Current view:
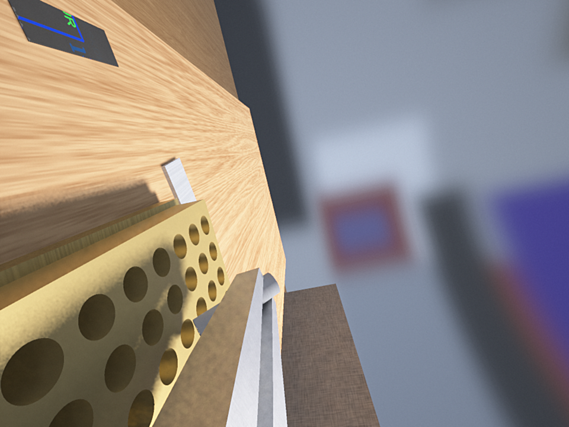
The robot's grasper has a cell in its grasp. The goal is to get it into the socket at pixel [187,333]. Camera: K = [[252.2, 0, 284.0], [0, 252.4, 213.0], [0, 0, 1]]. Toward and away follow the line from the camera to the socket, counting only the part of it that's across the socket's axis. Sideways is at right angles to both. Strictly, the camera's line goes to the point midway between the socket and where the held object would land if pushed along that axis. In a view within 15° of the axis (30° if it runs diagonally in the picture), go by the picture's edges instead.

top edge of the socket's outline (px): (187, 318)
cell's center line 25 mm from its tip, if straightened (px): (242, 324)
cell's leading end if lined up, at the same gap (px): (204, 330)
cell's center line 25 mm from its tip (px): (238, 305)
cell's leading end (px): (198, 332)
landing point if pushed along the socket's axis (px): (180, 335)
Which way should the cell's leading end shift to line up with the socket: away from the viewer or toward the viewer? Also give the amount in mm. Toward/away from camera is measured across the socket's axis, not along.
7.9 mm away
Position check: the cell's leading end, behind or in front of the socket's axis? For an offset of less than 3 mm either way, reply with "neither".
in front
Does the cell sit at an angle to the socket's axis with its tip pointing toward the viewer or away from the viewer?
toward
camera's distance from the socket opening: 16.9 cm
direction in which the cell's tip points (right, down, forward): [-0.79, 0.41, -0.44]
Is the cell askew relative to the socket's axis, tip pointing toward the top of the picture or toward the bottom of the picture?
down
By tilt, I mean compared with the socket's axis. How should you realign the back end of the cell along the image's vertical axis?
Tilt it down
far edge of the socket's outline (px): (194, 332)
